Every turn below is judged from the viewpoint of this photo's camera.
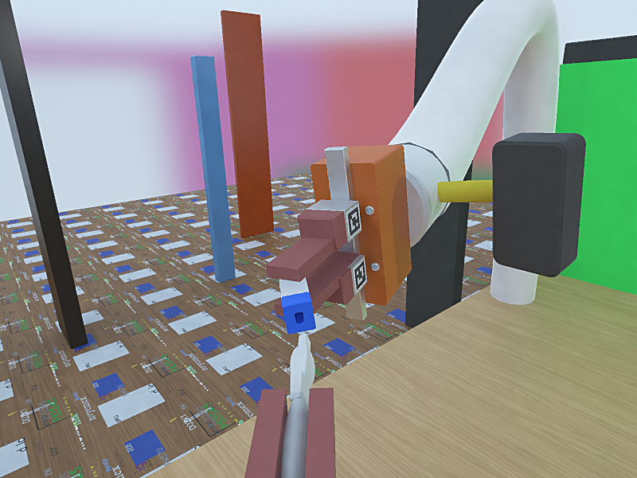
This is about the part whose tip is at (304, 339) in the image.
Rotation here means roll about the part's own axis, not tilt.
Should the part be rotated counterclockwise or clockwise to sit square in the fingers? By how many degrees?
19° clockwise
